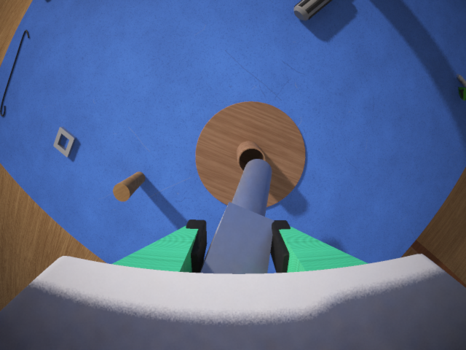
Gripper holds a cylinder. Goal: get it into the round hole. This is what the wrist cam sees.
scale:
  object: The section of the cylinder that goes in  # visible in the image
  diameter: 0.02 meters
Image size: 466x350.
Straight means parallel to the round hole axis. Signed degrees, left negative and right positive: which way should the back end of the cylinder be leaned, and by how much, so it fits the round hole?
+13°

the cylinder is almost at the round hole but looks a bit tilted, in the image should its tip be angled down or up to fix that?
its tip should be angled down.

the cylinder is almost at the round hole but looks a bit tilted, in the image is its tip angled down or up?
its tip is angled up.

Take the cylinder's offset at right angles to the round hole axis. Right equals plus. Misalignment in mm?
2.3 mm
